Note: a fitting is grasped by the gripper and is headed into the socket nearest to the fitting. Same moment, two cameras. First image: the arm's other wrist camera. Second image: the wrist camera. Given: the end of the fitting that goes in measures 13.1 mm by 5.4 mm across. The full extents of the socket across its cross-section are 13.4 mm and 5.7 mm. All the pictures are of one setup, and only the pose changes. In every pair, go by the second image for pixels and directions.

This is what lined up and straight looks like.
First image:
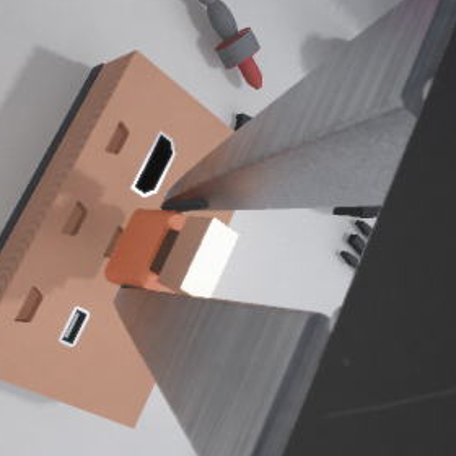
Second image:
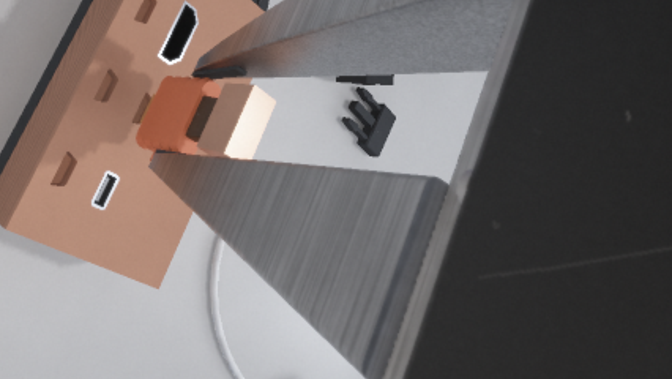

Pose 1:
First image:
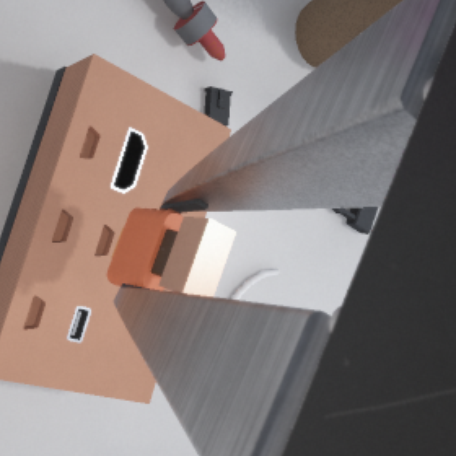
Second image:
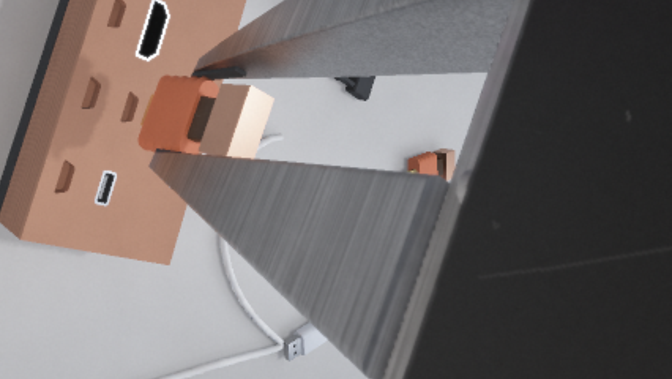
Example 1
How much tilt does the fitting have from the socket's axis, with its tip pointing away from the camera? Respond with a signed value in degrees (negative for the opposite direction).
0.0
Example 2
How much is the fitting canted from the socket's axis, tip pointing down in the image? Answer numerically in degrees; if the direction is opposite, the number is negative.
0.0
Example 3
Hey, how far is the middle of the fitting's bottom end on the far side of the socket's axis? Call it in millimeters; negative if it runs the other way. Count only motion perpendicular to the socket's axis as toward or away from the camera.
-2.3
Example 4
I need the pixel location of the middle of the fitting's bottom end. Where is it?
[150, 111]
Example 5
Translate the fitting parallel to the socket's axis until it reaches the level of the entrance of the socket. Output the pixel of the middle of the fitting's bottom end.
[125, 107]
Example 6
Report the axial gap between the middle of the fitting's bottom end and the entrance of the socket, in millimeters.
19.6 mm

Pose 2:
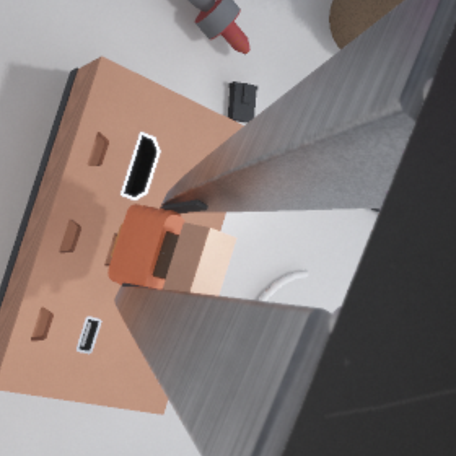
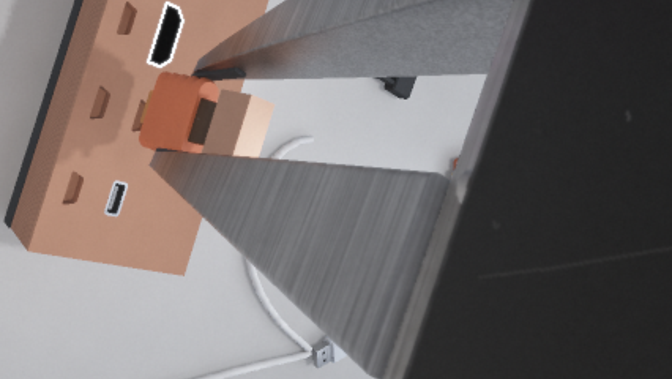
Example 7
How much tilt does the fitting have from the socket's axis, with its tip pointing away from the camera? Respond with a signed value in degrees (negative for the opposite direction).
-7.1
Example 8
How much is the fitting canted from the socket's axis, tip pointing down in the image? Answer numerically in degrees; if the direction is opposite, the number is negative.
-0.6
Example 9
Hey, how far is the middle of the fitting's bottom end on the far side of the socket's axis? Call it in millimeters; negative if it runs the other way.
-3.3
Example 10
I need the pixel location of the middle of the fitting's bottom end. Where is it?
[150, 107]
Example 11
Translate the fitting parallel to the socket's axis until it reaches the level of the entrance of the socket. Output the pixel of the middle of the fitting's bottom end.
[137, 104]
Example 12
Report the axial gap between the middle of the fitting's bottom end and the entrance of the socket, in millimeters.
11.2 mm

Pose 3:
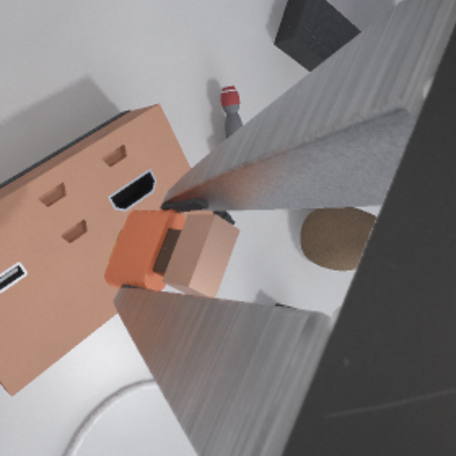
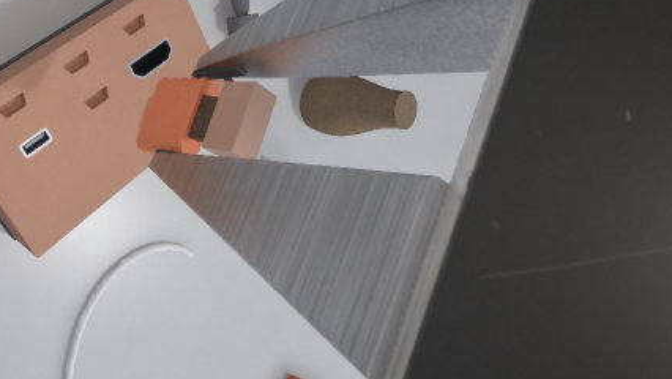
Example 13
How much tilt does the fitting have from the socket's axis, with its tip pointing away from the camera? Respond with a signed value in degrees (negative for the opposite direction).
-2.7
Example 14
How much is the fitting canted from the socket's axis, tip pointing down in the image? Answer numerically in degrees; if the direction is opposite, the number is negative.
+2.4
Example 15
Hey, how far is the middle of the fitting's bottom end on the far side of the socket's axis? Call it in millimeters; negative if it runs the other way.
-1.0
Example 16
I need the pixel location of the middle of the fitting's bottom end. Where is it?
[148, 113]
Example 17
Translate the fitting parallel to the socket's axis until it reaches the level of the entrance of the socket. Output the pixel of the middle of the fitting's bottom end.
[94, 105]
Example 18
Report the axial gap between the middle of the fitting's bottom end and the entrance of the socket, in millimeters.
45.6 mm

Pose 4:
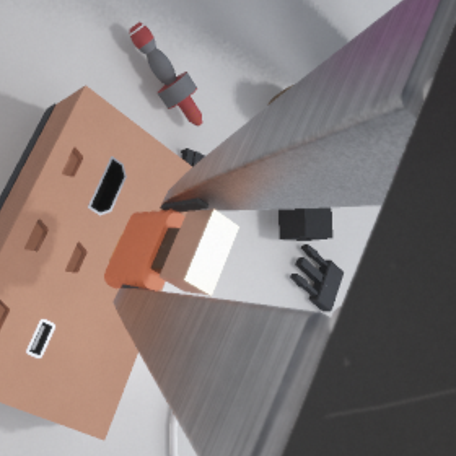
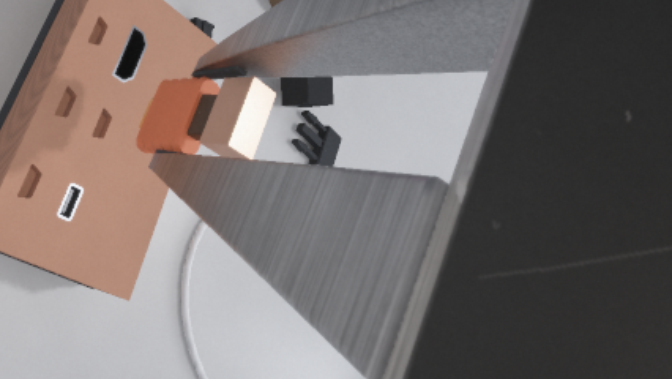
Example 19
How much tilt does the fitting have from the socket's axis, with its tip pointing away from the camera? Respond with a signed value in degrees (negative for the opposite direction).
+3.1
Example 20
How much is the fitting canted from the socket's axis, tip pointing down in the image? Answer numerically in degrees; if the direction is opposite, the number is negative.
-4.5
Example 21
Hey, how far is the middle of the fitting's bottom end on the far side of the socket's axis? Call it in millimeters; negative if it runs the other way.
+4.5
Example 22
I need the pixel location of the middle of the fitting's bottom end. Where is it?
[149, 115]
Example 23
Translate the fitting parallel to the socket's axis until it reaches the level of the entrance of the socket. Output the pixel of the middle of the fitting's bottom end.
[111, 120]
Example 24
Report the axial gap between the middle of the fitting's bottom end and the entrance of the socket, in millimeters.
27.1 mm

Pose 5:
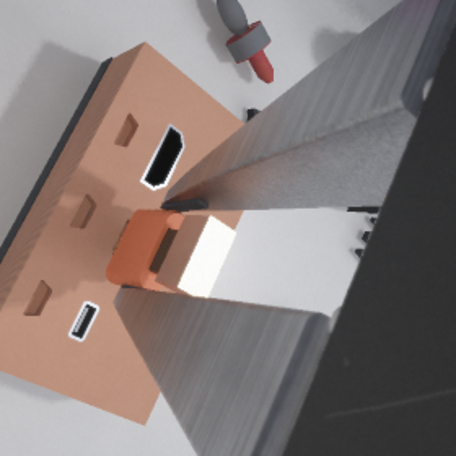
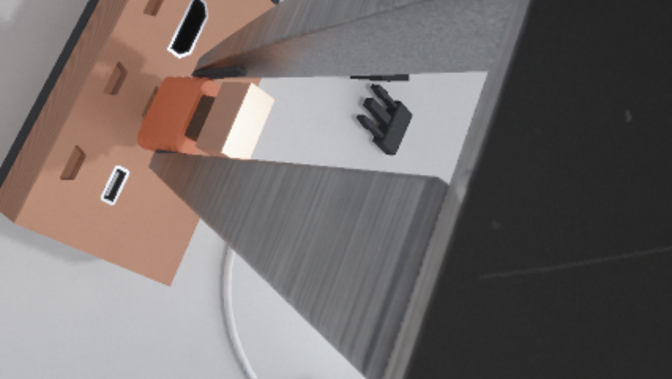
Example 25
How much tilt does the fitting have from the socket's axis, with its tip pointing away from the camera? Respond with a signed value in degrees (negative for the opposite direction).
0.0
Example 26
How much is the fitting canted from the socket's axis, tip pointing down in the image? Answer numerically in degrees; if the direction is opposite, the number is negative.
0.0
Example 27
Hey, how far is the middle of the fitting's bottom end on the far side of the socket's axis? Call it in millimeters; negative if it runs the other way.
-1.0
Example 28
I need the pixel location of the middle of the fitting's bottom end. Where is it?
[152, 111]
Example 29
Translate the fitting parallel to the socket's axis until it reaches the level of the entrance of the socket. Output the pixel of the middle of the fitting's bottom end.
[150, 111]
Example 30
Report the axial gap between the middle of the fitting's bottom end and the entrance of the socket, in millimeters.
1.1 mm
